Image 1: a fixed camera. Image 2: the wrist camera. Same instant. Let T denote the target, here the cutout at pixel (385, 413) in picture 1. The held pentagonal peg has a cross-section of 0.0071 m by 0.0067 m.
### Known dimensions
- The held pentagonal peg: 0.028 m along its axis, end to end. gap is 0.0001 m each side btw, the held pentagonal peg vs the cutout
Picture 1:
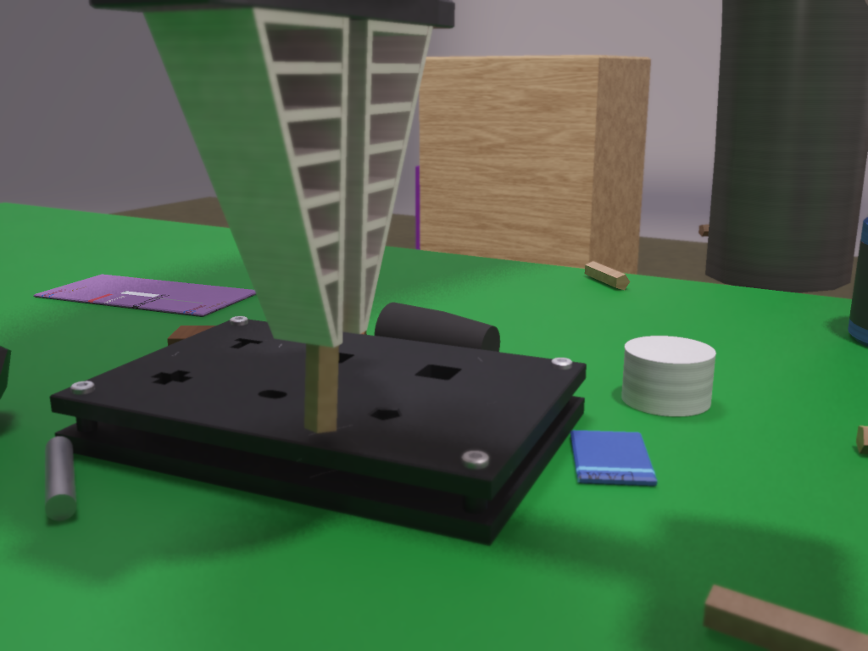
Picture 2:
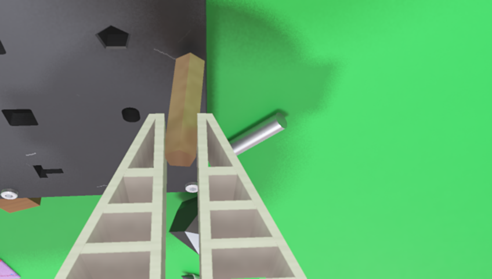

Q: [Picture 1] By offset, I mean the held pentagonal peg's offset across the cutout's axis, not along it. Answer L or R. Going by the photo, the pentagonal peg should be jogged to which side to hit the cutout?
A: R
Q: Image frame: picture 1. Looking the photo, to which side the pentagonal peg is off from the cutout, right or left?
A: Left
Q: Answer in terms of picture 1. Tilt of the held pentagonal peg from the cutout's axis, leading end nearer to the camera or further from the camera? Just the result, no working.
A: nearer
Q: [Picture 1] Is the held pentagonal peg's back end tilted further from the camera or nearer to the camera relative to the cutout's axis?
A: further
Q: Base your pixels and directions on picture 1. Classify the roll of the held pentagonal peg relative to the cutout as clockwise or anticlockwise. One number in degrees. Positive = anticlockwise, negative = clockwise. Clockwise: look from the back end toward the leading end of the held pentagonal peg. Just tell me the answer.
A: -1.8
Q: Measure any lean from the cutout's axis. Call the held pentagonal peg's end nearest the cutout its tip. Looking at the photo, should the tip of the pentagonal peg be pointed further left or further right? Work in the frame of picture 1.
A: It should be pointed further right.
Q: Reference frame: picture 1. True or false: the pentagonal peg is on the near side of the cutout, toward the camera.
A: True
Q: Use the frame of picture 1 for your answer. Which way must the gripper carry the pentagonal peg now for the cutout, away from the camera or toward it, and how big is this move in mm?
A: Away from the camera, 12.5 mm.
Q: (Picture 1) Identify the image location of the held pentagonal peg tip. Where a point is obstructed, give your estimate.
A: x=321, y=427
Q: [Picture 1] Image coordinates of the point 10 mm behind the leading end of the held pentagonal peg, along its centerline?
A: x=322, y=383
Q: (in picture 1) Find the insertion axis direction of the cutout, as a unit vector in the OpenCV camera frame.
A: [0.00, 0.96, 0.28]
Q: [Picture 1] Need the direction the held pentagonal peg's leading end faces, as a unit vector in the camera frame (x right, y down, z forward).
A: [-0.05, 0.98, 0.21]
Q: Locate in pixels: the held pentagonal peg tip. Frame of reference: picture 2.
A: x=190, y=63
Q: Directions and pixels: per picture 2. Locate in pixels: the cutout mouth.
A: x=113, y=38
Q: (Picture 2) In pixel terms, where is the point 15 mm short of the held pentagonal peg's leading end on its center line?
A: x=185, y=110
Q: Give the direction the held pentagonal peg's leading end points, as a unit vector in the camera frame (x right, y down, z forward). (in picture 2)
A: [0.02, -0.83, 0.56]
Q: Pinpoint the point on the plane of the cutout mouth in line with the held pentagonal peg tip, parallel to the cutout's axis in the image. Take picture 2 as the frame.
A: x=190, y=56
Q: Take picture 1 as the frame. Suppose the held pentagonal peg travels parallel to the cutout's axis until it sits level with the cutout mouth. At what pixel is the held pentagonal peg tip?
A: x=322, y=437
